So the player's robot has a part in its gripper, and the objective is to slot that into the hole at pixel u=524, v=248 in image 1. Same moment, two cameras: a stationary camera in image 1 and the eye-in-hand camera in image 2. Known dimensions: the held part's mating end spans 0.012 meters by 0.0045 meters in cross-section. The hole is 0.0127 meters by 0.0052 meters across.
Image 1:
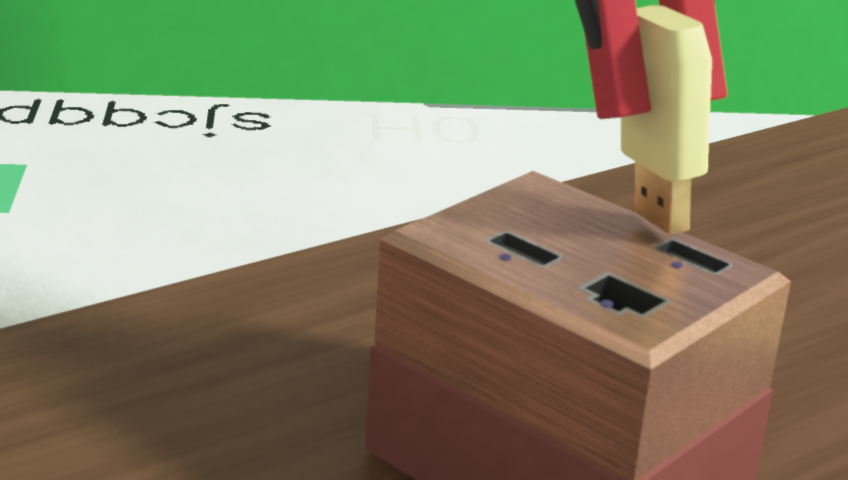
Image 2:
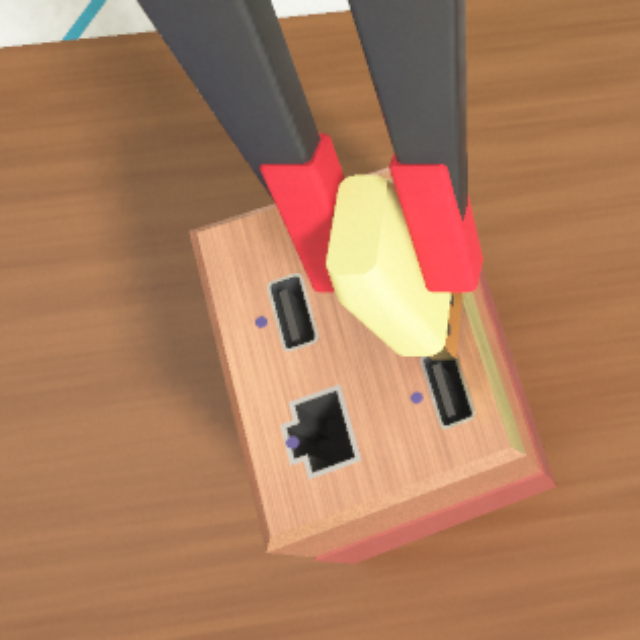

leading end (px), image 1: (661, 221)
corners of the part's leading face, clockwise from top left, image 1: (633, 212), (653, 207), (690, 230), (670, 236)
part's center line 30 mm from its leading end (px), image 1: (665, 69)
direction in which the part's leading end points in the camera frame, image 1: [0.05, 0.90, 0.44]
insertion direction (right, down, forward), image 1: [-0.06, 0.89, 0.46]
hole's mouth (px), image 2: (292, 311)
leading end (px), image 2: (447, 326)
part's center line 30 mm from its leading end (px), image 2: (384, 254)
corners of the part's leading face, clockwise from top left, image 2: (438, 294), (463, 294), (456, 359), (430, 359)
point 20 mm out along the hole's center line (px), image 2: (243, 273)
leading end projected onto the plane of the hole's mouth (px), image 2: (450, 330)
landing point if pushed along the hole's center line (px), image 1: (660, 232)
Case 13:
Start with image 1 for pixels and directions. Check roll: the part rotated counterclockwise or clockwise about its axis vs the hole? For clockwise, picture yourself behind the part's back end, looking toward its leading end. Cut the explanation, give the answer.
clockwise
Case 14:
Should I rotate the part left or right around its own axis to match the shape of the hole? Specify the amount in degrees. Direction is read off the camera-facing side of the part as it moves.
right, 21°
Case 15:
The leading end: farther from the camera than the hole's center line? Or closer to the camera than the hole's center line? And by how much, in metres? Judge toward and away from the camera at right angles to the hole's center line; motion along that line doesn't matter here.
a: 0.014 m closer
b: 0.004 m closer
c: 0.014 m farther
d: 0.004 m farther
c
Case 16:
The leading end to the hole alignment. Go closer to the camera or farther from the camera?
closer
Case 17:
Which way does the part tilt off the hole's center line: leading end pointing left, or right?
right
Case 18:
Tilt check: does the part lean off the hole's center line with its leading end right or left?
right
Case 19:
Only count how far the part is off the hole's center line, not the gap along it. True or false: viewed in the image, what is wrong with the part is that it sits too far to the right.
True
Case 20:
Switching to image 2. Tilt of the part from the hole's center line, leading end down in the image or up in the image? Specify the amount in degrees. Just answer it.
down, 4°
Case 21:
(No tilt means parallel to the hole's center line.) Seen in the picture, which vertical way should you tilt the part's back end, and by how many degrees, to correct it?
Down, 4°
